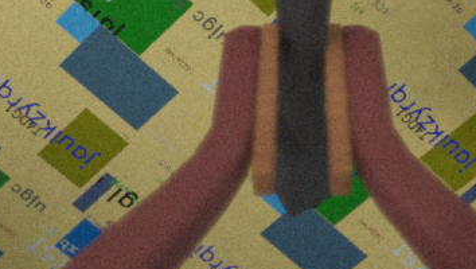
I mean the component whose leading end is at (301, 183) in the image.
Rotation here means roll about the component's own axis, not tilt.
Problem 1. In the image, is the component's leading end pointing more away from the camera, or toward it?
Away
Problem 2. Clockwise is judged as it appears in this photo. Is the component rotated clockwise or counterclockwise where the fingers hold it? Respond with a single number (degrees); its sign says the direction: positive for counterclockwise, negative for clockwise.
29.6
